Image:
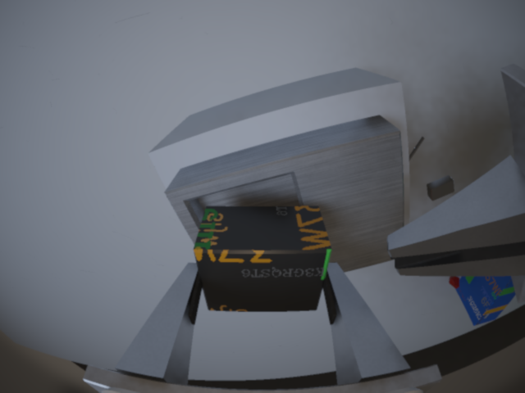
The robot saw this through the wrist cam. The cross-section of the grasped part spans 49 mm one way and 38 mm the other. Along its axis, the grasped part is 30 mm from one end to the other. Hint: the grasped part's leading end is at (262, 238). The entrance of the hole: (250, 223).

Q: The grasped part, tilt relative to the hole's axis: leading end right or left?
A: left

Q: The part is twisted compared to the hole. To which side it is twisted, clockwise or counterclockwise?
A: Clockwise

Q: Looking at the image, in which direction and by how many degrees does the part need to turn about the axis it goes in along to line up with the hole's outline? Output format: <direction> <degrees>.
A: counterclockwise 17.6

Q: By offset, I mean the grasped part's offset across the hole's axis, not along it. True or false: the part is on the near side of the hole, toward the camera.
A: False

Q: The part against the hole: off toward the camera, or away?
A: away

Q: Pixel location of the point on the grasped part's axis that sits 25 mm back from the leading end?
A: (262, 278)

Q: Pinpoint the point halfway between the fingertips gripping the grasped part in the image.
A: (262, 268)

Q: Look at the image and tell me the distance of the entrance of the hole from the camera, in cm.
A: 12.8 cm

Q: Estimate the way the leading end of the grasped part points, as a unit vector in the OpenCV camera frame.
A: [0.00, -0.52, 0.85]

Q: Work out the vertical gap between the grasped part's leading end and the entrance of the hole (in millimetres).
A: 5.4 mm

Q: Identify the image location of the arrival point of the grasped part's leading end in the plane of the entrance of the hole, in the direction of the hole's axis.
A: (262, 231)

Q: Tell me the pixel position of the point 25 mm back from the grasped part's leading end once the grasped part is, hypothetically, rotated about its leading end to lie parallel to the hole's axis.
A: (259, 278)
